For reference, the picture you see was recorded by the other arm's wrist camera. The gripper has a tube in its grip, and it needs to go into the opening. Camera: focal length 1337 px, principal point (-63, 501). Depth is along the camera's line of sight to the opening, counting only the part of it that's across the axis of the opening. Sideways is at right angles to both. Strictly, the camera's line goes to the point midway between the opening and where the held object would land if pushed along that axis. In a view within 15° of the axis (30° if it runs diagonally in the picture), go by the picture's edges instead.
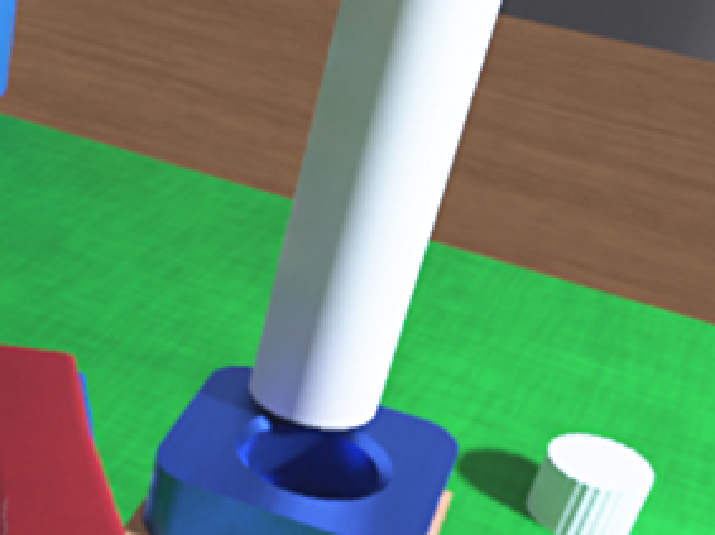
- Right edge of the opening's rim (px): (382, 472)
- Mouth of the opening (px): (313, 455)
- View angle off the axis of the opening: 58 deg
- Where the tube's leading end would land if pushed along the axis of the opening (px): (310, 400)

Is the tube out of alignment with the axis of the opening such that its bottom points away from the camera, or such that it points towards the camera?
Towards
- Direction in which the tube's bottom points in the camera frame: [-0.08, 0.82, 0.56]
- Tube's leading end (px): (311, 395)

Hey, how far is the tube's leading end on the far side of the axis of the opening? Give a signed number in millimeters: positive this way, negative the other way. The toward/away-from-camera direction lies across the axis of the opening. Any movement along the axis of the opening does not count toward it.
19

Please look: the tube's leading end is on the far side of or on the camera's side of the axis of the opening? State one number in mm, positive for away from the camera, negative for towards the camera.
19
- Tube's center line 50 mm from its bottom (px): (382, 136)

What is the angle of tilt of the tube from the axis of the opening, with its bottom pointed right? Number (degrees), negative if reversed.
0
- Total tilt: 2 deg
